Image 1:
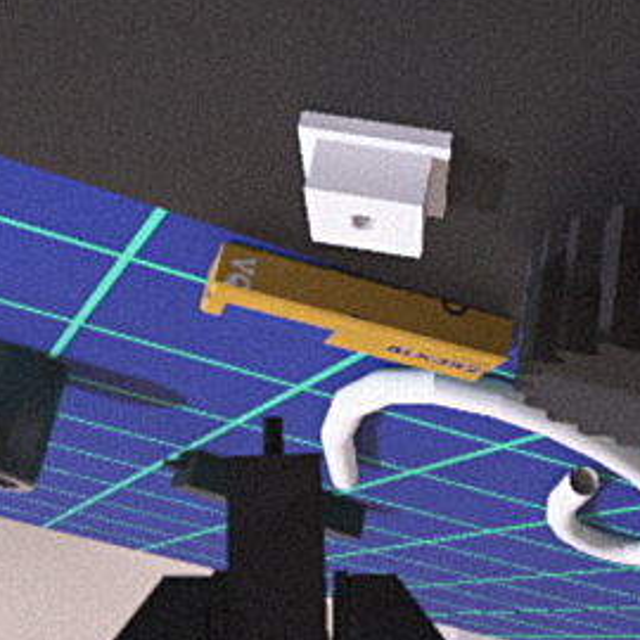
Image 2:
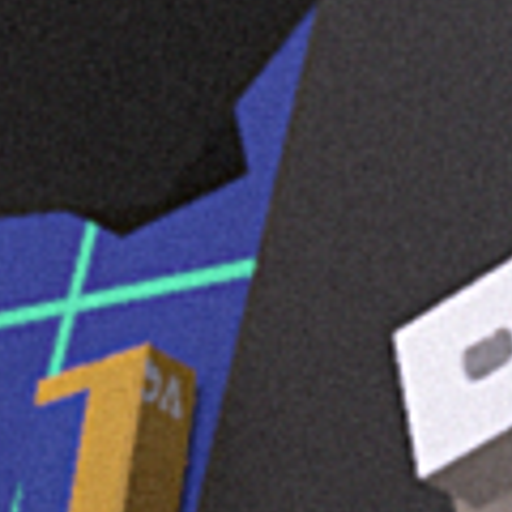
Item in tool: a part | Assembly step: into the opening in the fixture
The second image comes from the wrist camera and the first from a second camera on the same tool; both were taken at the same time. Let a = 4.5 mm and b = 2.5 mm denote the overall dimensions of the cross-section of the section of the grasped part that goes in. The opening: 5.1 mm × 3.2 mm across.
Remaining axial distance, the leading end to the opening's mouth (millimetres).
25.3 mm
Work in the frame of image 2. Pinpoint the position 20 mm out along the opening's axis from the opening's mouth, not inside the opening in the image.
(308, 244)
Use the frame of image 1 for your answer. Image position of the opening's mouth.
(364, 224)
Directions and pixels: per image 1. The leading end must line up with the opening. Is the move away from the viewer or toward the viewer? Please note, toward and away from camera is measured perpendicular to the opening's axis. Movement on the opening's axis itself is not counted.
Toward
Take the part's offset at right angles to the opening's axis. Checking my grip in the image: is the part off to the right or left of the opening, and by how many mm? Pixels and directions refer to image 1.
Left, 6.0 mm
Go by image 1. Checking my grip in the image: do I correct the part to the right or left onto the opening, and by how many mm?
Right, 6.0 mm
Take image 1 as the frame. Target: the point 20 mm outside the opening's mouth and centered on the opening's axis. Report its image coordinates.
(333, 381)
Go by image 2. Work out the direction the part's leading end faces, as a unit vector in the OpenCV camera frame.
[0.63, 0.31, 0.71]
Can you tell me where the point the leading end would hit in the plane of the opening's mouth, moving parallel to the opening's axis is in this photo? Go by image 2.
(443, 310)
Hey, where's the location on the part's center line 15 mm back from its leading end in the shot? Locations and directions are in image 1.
(275, 551)
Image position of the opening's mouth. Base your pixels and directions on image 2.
(486, 356)
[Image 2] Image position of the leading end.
(218, 168)
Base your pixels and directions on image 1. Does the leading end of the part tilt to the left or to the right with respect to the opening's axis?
Left
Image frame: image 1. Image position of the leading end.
(272, 422)
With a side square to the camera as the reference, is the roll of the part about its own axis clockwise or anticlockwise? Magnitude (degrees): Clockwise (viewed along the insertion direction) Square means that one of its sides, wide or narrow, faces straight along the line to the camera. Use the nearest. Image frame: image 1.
Unclear from this view: probably between 8° clockwise and 22° anticlockwise. I'd look again from closer, or from another side.
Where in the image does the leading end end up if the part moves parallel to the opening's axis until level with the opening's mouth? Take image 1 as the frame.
(315, 225)
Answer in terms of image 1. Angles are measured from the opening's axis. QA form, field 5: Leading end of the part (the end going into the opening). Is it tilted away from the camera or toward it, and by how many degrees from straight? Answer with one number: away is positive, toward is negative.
9°
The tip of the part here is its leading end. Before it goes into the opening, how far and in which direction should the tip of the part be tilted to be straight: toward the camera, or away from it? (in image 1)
9° toward the camera
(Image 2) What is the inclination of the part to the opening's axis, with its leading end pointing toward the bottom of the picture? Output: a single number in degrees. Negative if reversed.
-3
